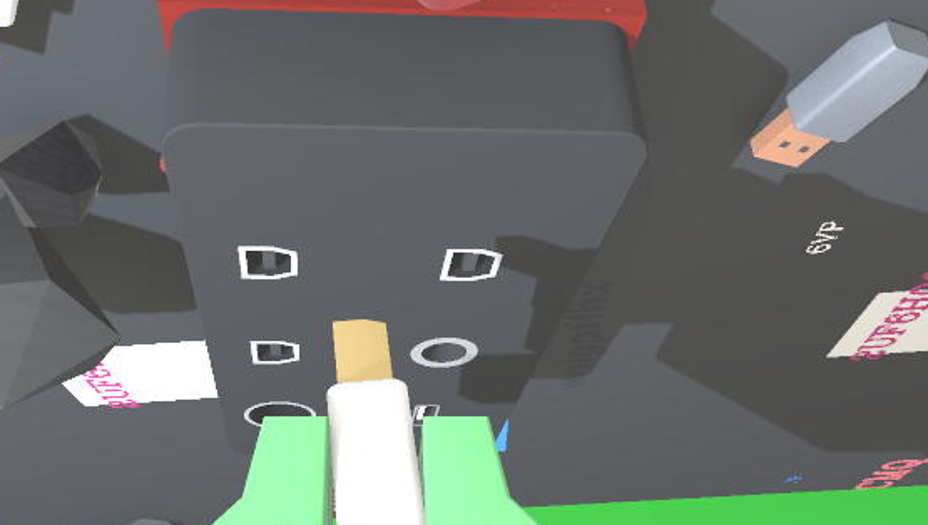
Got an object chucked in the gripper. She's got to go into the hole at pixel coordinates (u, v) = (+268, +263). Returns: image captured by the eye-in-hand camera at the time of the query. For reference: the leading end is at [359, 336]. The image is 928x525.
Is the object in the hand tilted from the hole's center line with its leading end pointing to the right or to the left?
left
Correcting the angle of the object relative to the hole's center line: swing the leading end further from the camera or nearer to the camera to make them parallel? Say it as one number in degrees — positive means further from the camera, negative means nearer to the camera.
-10.3
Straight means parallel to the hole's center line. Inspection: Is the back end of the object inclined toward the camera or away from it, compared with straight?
The back end is inclined 10.3° toward the camera.
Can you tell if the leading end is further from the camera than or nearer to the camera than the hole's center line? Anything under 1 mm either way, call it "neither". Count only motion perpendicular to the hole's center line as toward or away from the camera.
nearer
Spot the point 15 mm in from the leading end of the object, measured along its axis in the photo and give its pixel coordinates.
[369, 427]
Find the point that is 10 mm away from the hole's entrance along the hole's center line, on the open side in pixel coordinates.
[267, 312]
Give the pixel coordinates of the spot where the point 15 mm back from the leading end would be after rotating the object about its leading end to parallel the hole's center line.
[362, 436]
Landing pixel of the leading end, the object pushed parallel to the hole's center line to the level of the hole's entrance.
[355, 174]
